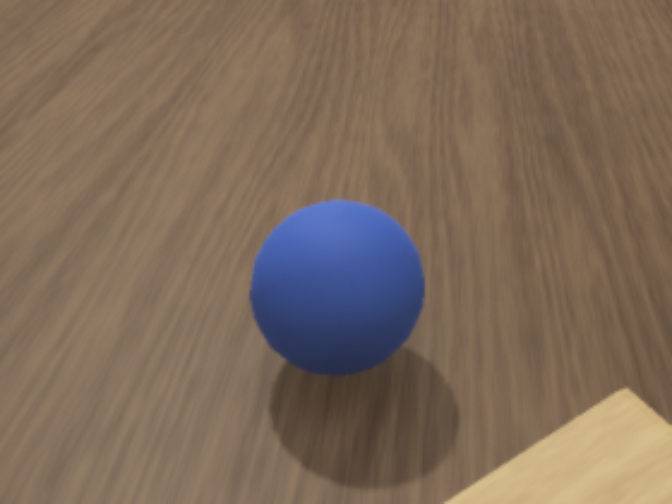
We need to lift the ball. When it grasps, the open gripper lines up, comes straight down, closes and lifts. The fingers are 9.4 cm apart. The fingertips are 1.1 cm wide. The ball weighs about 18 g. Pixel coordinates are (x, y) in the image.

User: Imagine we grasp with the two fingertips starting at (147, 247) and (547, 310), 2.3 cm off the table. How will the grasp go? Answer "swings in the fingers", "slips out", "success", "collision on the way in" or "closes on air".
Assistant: success
